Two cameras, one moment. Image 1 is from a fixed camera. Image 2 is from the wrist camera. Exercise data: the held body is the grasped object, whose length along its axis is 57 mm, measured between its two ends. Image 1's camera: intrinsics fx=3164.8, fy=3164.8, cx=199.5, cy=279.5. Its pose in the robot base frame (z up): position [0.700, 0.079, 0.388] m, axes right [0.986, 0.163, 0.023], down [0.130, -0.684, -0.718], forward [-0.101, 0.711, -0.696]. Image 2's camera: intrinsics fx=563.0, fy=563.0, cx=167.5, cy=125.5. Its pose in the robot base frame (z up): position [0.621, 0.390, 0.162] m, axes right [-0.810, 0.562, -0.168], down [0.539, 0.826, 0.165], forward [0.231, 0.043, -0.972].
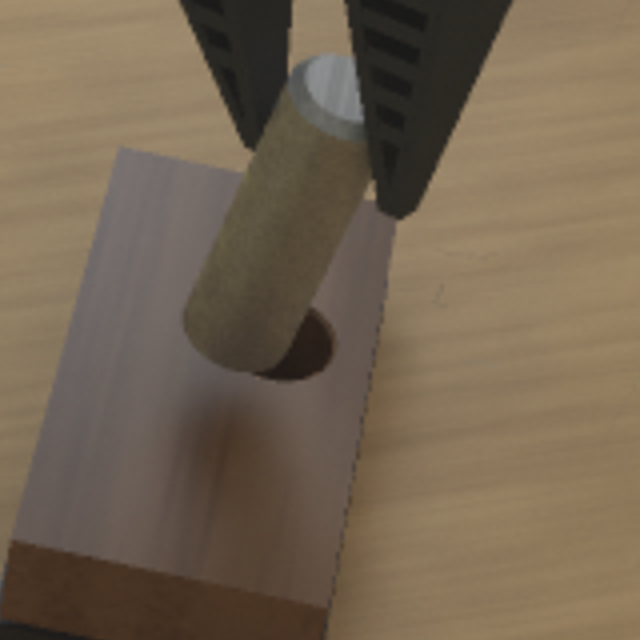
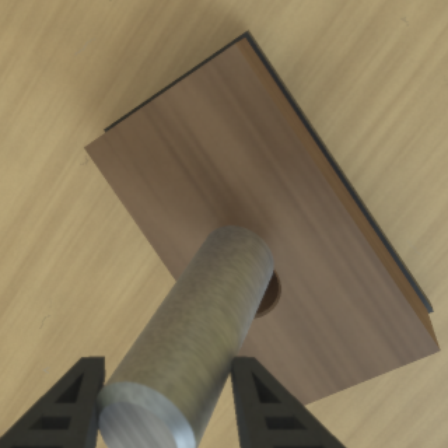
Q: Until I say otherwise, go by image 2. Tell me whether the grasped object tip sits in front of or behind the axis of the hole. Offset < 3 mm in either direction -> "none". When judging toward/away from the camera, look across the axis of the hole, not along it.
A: in front
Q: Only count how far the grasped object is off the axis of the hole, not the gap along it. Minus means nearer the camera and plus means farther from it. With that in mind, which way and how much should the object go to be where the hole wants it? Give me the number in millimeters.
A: +12.7 mm
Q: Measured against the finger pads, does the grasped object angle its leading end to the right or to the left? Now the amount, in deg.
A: right, 23°
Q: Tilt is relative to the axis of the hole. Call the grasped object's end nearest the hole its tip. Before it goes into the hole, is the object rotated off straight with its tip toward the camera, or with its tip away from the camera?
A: It's rotated with its tip toward the camera.
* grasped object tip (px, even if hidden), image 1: (231, 337)
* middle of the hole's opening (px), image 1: (278, 337)
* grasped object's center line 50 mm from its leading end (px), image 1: (333, 122)
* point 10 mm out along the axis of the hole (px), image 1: (287, 295)
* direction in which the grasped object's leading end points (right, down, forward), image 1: [-0.30, 0.65, 0.70]
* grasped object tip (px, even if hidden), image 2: (239, 254)
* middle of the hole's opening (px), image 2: (243, 285)
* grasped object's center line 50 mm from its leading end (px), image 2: (156, 404)
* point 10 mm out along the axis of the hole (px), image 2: (238, 305)
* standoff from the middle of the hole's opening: 8.8 mm
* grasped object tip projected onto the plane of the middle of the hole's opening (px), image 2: (244, 239)
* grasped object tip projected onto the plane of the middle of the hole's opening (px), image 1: (223, 374)
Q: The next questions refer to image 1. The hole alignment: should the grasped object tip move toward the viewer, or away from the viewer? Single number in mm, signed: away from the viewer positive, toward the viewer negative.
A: 10.8
